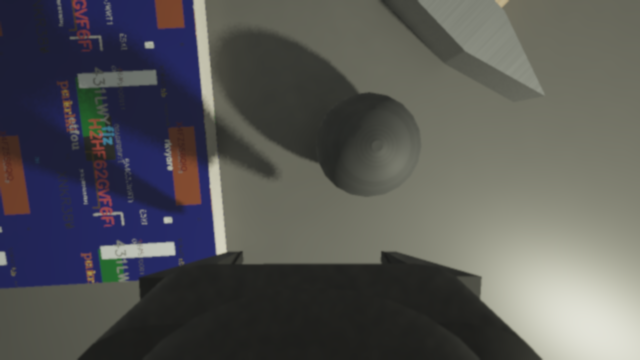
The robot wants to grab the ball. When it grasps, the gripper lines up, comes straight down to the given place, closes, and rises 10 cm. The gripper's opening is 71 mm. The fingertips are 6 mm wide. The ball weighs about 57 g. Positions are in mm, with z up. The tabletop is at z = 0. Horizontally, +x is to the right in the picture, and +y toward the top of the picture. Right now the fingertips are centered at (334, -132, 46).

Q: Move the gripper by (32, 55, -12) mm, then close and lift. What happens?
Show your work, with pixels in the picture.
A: Open fingertips: (304, 148) and (436, 149)
Their height above the table: 33 mm
Way in: clear.
The fingers overlap it by 23 mm from their tips.
Width at the pads: 55 mm
Once gripped, the pads press on it about 10° from head-on.
Weight: about 57 g
Center of mass: (367, 145), 2 mm horizontally from the middle of where it's gripped
The pads can hold that.
Answer: It's held firmly, and lifts cleanly.

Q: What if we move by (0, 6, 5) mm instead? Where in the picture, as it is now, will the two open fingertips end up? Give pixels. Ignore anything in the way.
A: (240, 248) and (382, 248)

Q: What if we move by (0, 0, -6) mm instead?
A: (245, 252) and (378, 252)
